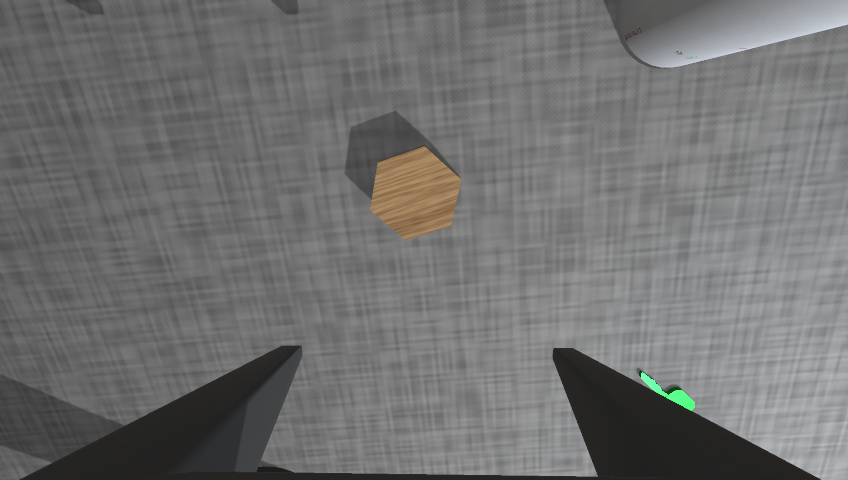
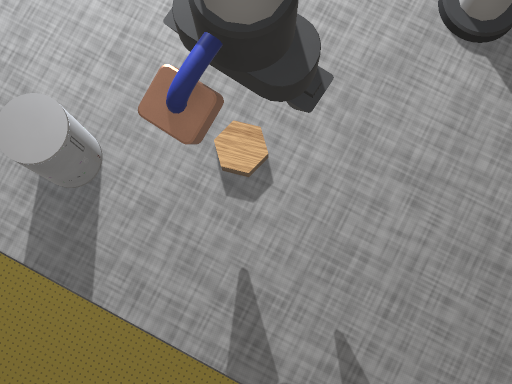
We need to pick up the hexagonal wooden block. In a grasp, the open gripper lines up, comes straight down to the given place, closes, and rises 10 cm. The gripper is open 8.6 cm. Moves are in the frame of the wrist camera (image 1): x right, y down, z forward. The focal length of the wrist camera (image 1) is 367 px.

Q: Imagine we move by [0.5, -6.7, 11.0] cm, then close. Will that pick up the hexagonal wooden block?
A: Yes.
